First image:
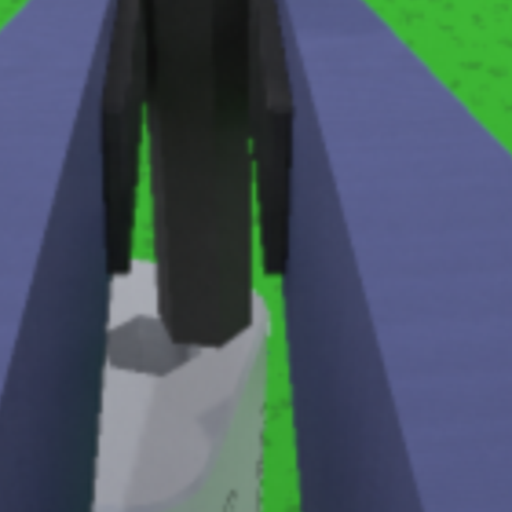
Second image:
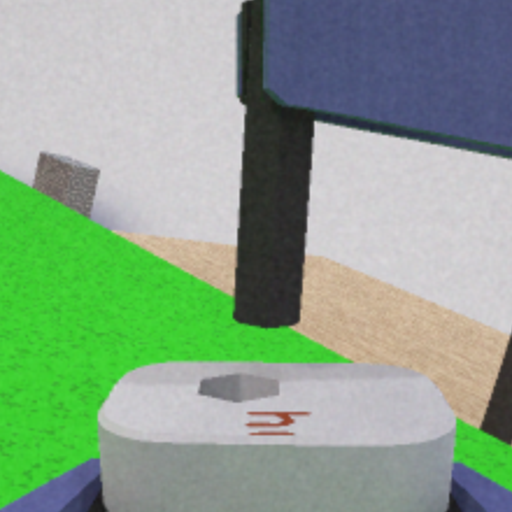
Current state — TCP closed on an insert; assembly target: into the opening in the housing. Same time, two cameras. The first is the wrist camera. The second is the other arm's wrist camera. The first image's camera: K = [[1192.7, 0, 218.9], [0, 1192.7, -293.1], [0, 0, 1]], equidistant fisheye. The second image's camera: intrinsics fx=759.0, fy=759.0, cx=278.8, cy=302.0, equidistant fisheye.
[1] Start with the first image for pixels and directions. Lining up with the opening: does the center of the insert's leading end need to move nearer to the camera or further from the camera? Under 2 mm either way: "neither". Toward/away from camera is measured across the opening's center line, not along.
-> further

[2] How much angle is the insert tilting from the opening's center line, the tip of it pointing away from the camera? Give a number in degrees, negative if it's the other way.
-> 3

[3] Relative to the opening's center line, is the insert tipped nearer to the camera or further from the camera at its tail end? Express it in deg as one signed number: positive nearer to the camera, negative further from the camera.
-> 3

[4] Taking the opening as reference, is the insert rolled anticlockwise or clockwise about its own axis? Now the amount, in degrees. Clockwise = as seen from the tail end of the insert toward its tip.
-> anticlockwise, 3°

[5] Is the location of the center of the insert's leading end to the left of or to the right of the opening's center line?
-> right
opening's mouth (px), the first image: (150, 344)
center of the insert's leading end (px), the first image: (205, 324)
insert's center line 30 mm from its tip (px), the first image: (195, 42)
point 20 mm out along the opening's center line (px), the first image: (146, 175)
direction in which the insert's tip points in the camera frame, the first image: [0.02, 0.98, 0.20]
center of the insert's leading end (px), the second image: (265, 320)
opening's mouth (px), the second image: (239, 387)
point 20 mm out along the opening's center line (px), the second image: (239, 206)
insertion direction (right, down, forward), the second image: [-0.01, 0.98, 0.22]
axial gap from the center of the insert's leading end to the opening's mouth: 6 mm
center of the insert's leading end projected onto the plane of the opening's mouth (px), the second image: (265, 370)
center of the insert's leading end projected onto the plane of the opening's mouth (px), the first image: (205, 373)
